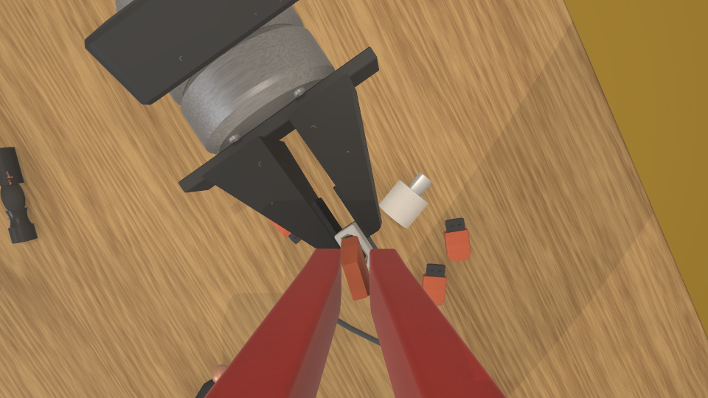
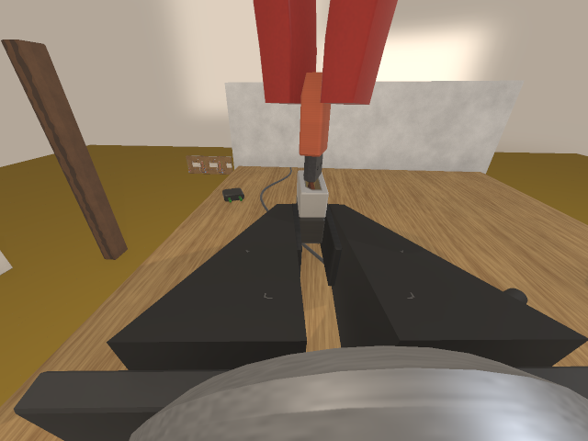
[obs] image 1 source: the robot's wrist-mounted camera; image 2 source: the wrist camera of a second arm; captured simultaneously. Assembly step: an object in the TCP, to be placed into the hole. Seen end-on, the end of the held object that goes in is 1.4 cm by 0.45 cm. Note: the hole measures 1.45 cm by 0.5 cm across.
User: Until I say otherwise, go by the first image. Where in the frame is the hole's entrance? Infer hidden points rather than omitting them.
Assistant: (355, 249)
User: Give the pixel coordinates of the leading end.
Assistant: (355, 250)
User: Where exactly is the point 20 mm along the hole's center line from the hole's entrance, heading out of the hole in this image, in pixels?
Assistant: (350, 259)
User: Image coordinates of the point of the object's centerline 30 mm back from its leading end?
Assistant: (355, 278)
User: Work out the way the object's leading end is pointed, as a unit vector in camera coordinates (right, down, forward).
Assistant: [0.00, -0.22, 0.98]
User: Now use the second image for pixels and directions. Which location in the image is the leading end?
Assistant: (312, 177)
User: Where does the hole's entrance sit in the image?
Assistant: (311, 180)
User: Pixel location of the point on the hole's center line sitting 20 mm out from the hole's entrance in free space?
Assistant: (316, 124)
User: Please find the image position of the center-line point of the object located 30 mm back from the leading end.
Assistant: (318, 84)
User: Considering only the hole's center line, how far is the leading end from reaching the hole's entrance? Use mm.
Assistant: 1.4 mm
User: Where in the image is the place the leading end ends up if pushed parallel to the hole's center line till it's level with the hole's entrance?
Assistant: (312, 180)
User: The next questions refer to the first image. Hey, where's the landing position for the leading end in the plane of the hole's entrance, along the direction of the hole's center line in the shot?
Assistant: (355, 249)
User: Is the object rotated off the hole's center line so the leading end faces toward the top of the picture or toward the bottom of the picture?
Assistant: up
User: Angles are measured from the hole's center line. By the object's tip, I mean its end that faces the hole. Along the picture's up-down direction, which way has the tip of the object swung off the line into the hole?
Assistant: Upward
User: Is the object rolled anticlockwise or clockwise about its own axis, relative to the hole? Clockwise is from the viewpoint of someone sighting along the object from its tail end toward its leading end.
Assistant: clockwise
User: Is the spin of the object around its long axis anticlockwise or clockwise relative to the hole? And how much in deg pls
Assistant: clockwise, 18°
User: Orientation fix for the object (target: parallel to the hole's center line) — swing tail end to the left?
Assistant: yes
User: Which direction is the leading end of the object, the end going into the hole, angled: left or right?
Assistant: left
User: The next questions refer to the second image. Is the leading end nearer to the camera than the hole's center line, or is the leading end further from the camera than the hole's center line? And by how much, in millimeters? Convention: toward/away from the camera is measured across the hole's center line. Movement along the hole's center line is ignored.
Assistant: 0.0 mm
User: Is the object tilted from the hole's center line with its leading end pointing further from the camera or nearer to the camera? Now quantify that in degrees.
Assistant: nearer, 11°
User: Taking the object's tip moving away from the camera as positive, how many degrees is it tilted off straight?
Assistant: -11°
